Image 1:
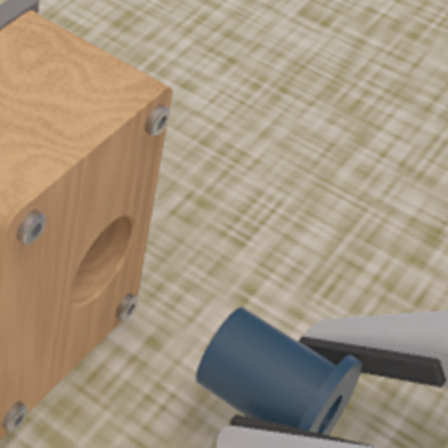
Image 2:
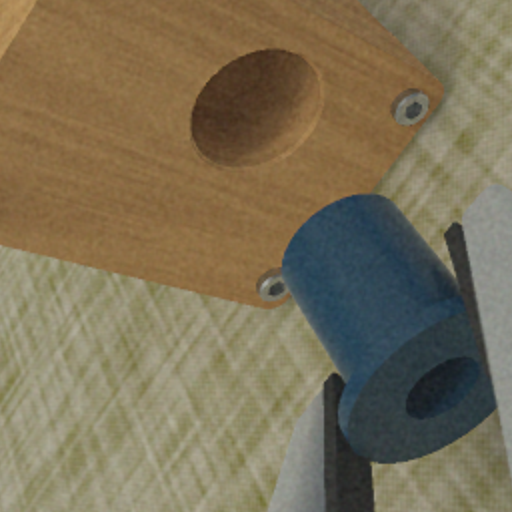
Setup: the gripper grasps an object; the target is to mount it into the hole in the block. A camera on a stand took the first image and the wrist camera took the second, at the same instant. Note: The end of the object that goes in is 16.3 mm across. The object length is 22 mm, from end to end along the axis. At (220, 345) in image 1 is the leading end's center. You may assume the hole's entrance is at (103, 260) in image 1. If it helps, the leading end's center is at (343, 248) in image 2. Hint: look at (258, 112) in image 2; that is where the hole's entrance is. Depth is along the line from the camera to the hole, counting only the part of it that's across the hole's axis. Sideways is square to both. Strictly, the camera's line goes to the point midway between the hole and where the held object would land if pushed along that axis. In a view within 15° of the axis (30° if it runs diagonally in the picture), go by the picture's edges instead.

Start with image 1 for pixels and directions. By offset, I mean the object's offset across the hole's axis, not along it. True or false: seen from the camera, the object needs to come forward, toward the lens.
False
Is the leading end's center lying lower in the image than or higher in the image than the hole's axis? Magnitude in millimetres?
1 mm lower
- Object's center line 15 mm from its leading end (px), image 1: (292, 392)
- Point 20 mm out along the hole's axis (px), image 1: (188, 317)
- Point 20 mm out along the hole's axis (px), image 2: (321, 199)
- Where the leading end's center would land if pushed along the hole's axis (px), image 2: (253, 119)
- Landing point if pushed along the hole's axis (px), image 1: (99, 264)
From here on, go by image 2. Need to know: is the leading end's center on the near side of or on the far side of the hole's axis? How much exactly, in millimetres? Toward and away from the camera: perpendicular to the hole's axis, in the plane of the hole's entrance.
1 mm to the far side
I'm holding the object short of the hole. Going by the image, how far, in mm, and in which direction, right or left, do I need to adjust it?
1 mm, right
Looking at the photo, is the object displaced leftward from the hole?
Yes
